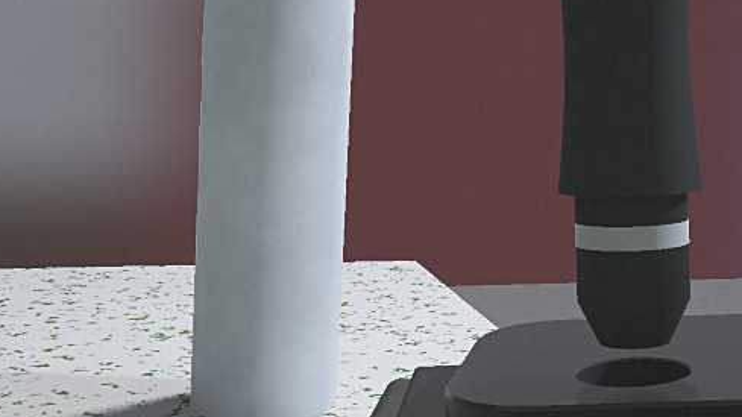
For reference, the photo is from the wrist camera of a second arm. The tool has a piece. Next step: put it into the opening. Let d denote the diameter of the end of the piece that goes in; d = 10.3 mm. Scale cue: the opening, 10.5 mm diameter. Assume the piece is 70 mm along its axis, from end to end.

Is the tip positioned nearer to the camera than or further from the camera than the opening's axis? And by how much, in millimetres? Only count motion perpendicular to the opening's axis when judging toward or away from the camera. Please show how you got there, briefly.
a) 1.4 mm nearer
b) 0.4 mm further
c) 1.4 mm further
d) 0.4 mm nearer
Tip at (635, 342), opening at (633, 371)
Gap along the axis ≈ 3.0 mm
Pushed straight in, it lands at (636, 375)
Its miss has a component of 4.0 px nearer to the camera
Scale that way ≈ 2.77 px/mm
Offset = 4.0 / 2.77 = 1.4 mm
So: a
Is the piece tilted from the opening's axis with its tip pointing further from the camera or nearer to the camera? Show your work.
If it were straight, the piece would be seen about 77° from end-on
It's seen about 79° from end-on
Its back end leans 79 - 77 = 2° further from the camera, so its tip points nearer to the camera
So: Nearer
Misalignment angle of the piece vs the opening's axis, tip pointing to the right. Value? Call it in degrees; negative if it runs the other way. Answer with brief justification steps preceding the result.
Tip at (635, 342)
20 mm back along its center line: (628, 120)
If it were straight, that would be at (625, 121)
The difference has a component of 2.9 px to the right
At about 11.11 px/mm, that's 2.9 / 11.11 = 0.3 mm
Its back end leans asin(0.3 / 20) = 1° that way, so its tip points to the left
So: -1
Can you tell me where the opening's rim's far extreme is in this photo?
(632, 357)
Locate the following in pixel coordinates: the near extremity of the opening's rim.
(633, 386)
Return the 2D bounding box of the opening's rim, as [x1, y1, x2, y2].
[575, 357, 690, 386]
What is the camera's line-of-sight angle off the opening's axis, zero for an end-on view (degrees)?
76°
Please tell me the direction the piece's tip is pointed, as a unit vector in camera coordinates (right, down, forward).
[0.03, 1.00, 0.00]
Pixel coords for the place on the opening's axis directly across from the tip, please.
(631, 338)
